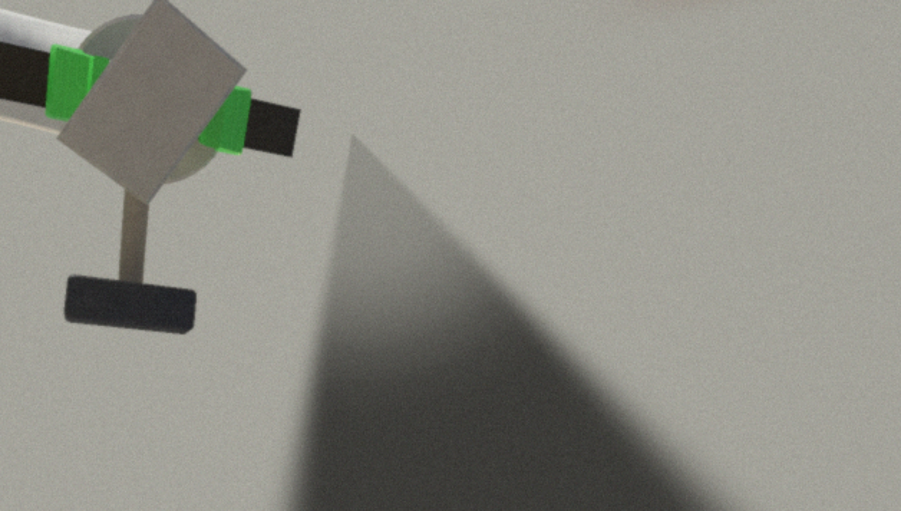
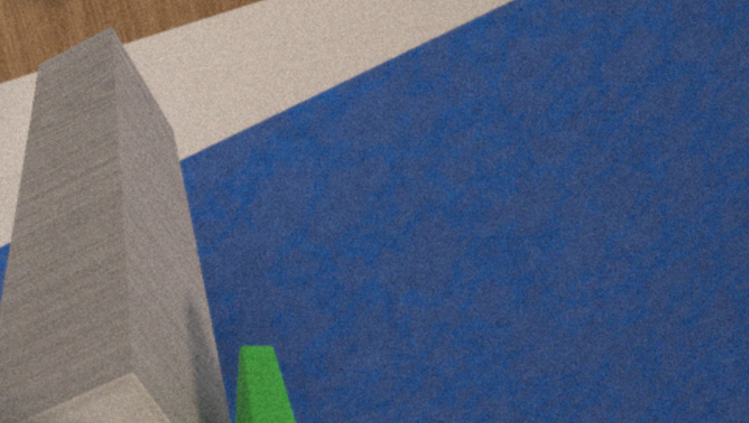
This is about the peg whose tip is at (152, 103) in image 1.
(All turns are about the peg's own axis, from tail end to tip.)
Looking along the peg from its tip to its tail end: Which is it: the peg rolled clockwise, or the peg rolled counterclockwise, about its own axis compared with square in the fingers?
Clockwise
